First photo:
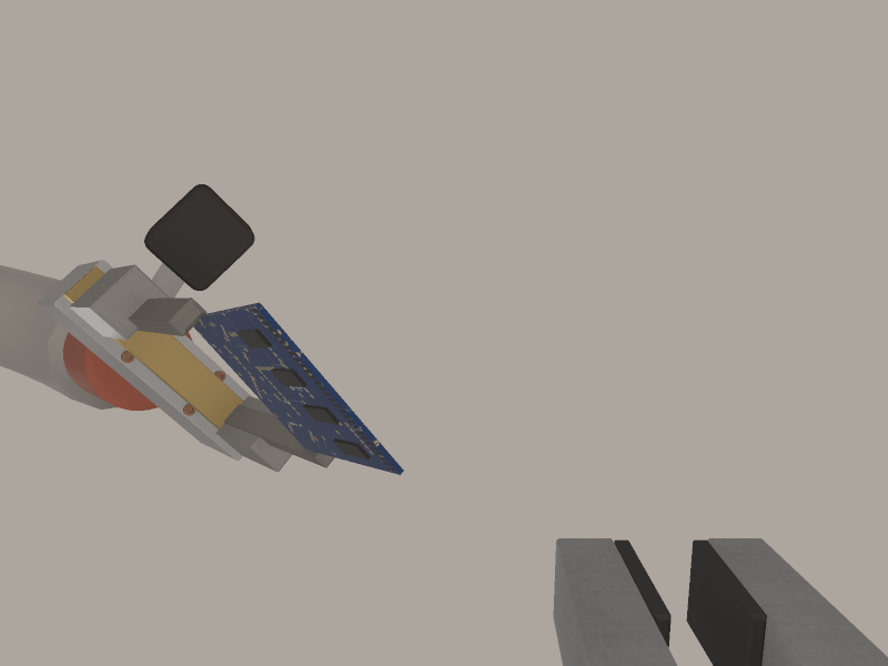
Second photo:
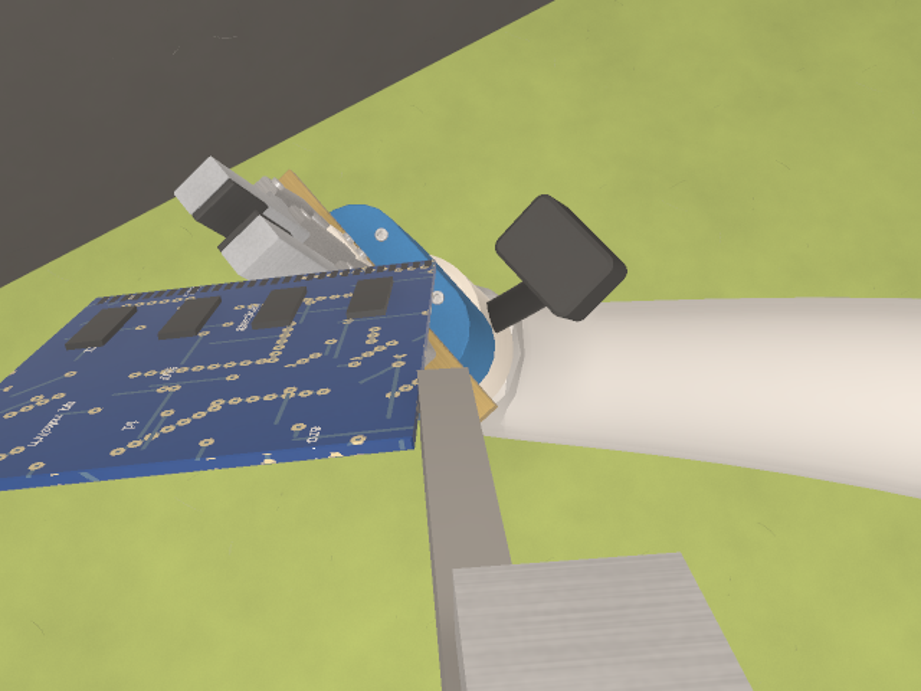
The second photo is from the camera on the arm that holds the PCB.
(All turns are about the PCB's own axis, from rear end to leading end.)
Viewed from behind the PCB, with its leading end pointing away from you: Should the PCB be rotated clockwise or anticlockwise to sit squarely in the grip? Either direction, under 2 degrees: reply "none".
clockwise
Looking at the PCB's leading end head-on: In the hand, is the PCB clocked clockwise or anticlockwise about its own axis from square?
clockwise
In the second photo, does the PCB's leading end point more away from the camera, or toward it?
away
